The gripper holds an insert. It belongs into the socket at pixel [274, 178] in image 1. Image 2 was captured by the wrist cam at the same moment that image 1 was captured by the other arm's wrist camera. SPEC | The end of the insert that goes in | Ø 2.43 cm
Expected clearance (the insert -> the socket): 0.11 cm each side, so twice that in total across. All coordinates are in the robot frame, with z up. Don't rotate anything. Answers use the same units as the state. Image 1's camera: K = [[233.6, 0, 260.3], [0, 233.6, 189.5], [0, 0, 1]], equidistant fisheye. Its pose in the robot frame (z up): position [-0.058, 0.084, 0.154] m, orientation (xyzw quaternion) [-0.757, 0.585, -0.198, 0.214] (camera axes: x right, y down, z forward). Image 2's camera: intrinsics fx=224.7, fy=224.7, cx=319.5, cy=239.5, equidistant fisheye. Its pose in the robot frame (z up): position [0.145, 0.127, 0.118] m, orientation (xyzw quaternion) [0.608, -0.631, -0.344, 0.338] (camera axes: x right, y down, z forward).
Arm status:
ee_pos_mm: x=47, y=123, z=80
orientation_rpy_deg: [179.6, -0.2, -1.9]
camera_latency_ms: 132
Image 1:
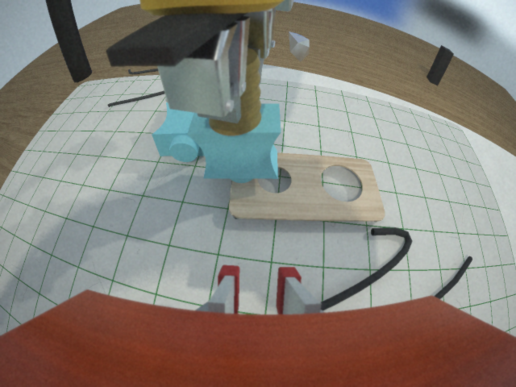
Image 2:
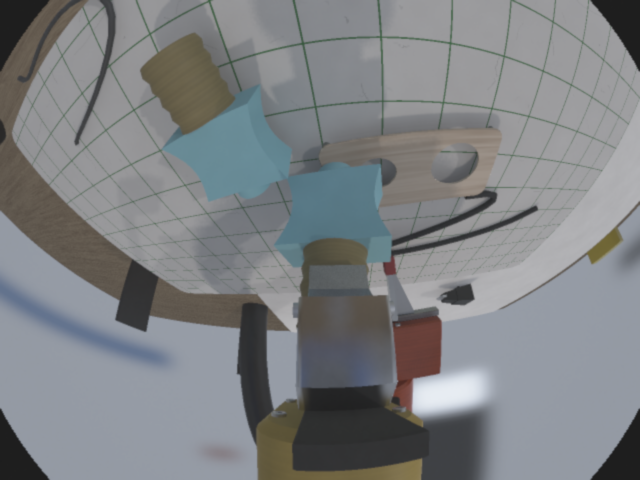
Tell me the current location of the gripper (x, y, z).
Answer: x=47, y=123, z=80
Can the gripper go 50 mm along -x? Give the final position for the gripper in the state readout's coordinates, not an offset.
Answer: x=-3, y=123, z=80
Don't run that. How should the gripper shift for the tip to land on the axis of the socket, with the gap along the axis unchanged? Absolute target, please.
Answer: x=47, y=97, z=80
